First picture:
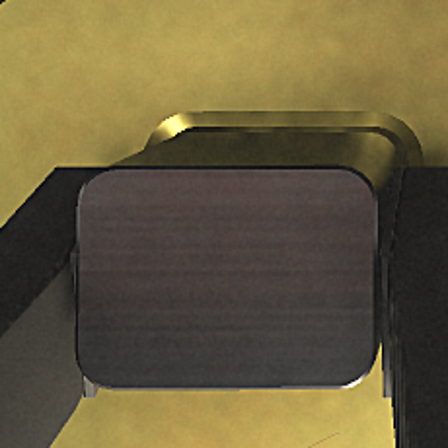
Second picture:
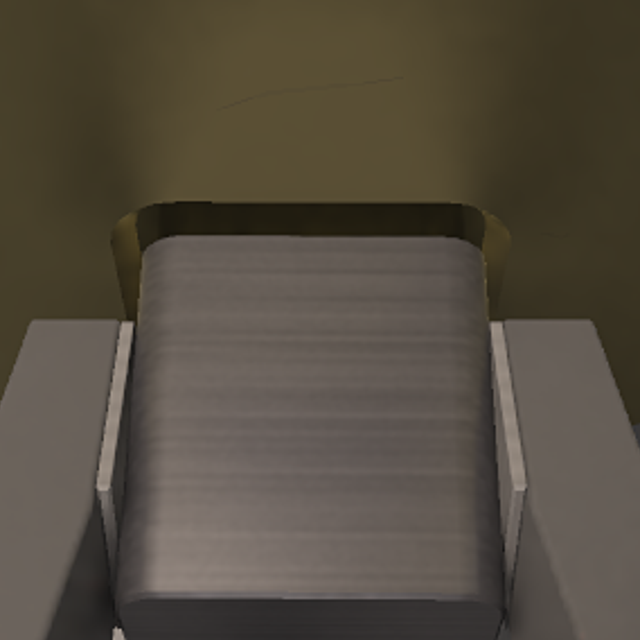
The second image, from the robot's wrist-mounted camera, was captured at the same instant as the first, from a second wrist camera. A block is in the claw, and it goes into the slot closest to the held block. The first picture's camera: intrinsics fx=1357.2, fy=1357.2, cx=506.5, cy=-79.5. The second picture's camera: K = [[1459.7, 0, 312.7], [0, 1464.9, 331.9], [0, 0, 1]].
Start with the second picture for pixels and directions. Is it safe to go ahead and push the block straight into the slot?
Yes. It's lined up and straight, so slide it straight in.
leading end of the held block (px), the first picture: [278, 222]
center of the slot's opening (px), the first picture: [282, 221]
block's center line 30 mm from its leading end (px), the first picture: [230, 273]
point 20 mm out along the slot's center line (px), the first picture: [252, 253]
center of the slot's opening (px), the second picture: [310, 289]
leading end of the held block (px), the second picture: [313, 301]
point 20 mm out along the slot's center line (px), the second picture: [309, 491]
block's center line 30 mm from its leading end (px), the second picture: [310, 622]
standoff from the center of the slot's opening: 1.3 mm
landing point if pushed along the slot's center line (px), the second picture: [313, 289]
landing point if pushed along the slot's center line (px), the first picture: [280, 220]
